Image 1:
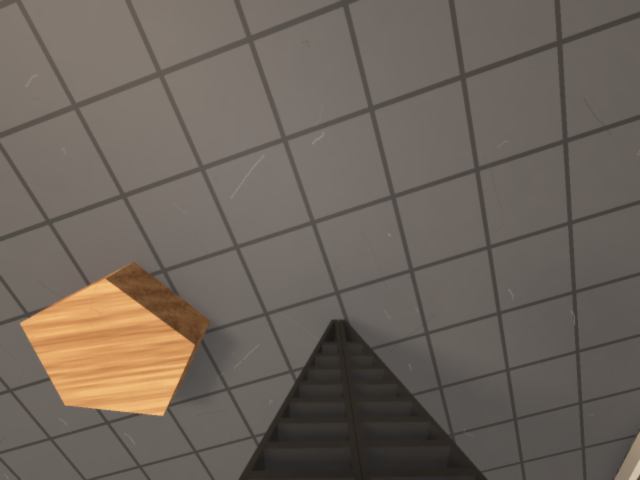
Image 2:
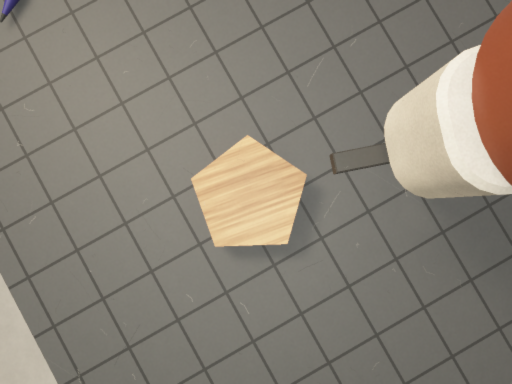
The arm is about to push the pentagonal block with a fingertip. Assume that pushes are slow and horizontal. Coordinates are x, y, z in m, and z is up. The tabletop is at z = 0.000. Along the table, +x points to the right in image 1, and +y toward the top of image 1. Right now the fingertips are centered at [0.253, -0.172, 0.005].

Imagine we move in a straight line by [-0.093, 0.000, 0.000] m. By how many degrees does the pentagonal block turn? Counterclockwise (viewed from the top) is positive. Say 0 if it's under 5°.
13
